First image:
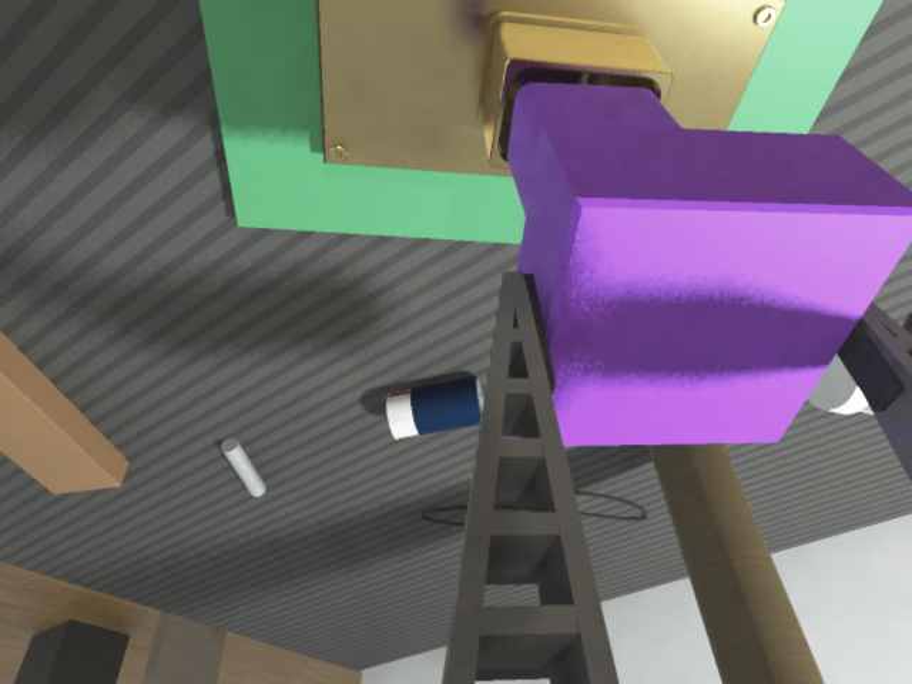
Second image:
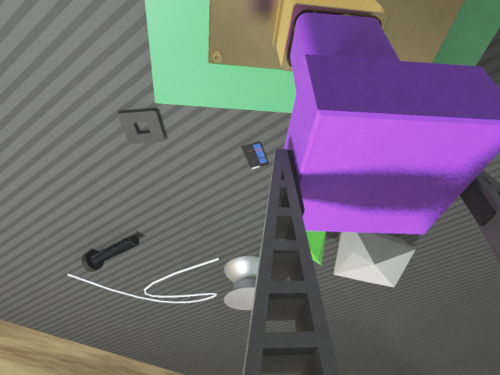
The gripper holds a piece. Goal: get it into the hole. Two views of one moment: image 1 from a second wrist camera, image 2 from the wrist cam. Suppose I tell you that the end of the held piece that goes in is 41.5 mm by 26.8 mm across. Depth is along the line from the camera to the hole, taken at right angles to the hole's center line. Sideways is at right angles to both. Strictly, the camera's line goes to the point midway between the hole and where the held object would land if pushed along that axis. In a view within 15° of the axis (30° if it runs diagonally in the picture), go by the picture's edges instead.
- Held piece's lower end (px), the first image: (579, 130)
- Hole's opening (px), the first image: (577, 123)
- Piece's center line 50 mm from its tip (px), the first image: (627, 217)
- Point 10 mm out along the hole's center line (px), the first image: (583, 139)
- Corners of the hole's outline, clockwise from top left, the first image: (514, 67), (663, 82), (631, 171), (497, 160)
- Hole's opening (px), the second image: (332, 43)
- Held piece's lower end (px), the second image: (333, 41)
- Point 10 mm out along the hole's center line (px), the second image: (337, 52)
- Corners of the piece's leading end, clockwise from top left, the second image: (298, 11), (382, 18), (363, 68), (288, 63)
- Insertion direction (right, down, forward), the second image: [-0.05, -0.72, 0.69]
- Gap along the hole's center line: 2 mm
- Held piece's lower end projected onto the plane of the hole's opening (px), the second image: (332, 40)
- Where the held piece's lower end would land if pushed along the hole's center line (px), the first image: (578, 128)
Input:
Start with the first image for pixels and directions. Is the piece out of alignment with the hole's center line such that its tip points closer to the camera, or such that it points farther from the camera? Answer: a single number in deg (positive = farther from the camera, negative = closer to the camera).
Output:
3
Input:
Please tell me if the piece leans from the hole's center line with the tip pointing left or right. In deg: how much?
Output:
Left, 4°
